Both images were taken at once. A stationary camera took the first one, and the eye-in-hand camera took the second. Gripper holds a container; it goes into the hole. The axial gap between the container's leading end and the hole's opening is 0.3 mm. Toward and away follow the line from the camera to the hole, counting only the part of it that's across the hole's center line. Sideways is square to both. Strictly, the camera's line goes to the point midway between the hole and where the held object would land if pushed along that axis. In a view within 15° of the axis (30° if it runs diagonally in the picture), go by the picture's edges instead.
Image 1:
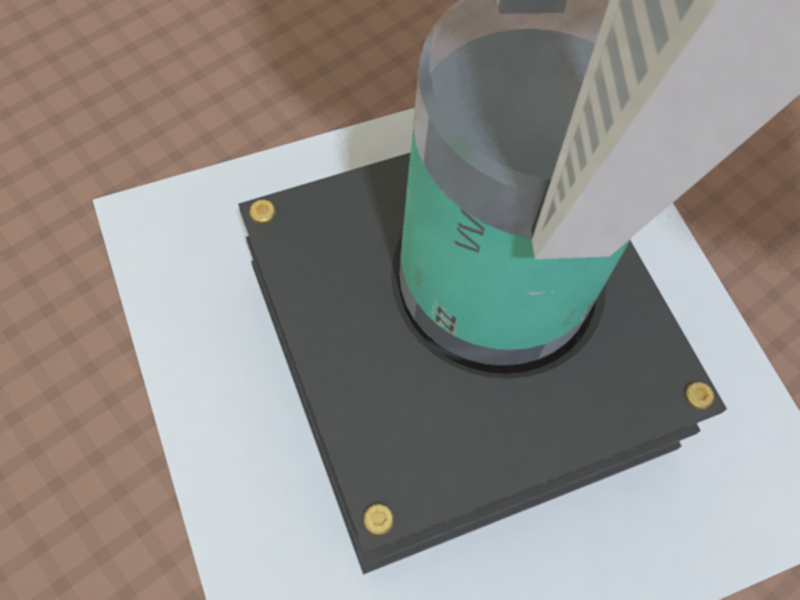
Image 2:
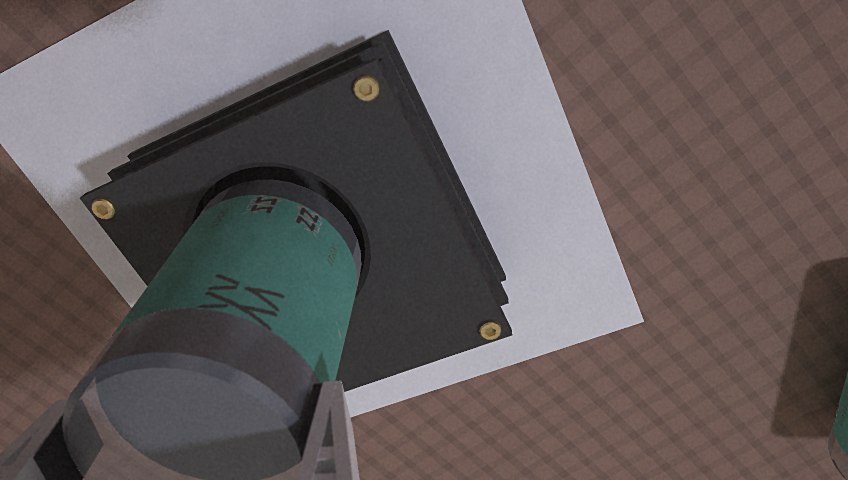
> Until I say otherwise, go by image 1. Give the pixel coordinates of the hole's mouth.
(499, 277)

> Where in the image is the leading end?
(495, 278)

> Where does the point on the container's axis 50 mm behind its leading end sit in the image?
(528, 172)

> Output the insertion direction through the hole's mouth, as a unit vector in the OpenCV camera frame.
[-0.05, 0.43, 0.90]

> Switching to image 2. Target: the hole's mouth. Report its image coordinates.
(277, 249)

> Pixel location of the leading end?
(278, 253)

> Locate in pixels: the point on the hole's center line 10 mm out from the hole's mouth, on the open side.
(269, 266)

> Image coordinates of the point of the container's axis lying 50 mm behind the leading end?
(231, 357)

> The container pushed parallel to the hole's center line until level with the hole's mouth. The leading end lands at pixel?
(279, 252)

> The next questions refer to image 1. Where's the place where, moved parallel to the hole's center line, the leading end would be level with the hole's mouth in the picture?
(495, 278)

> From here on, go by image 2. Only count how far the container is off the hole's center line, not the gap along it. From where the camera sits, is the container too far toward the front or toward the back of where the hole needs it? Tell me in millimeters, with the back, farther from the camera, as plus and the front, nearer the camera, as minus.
+0.7 mm

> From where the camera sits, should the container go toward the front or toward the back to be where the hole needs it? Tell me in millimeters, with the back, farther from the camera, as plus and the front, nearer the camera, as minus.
-0.7 mm

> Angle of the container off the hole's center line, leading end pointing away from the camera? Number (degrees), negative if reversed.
0

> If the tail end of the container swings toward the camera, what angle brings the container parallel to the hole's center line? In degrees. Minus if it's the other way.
0

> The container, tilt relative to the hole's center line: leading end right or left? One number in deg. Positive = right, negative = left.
0

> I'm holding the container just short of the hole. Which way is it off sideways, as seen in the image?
Right.

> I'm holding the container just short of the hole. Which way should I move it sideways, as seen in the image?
Left.
